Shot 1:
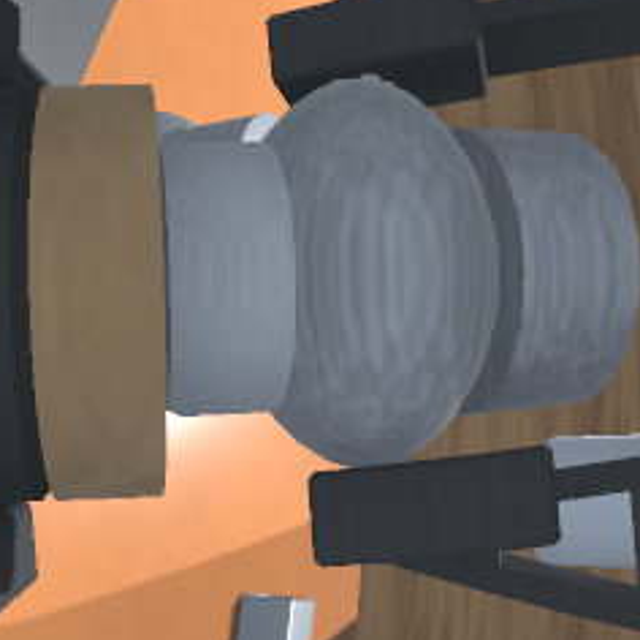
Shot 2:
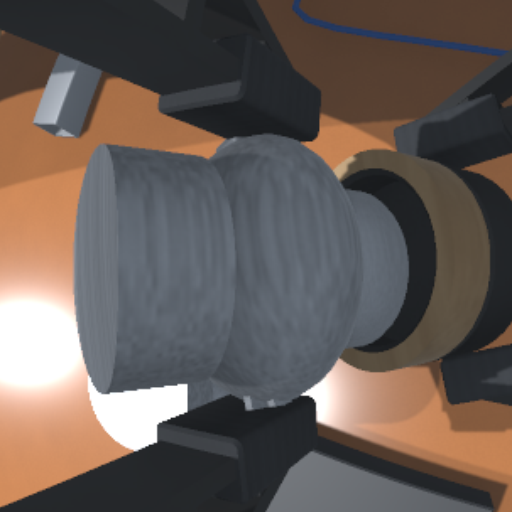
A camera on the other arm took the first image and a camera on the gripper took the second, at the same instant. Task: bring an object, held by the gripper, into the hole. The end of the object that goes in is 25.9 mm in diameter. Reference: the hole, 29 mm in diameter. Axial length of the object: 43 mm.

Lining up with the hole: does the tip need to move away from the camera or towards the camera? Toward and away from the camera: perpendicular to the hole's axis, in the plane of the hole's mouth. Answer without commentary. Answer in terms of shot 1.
towards

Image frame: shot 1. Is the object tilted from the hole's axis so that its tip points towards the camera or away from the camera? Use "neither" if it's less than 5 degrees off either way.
neither
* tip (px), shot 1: (160, 279)
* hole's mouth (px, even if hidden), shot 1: (151, 290)
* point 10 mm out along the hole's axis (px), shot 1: (258, 287)
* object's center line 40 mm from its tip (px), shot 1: (537, 269)
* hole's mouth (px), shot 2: (364, 260)
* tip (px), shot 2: (354, 268)
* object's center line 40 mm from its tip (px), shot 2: (113, 268)
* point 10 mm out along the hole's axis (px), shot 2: (316, 259)
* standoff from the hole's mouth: 1 mm
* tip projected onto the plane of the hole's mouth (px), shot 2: (358, 268)
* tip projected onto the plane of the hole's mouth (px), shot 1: (150, 279)
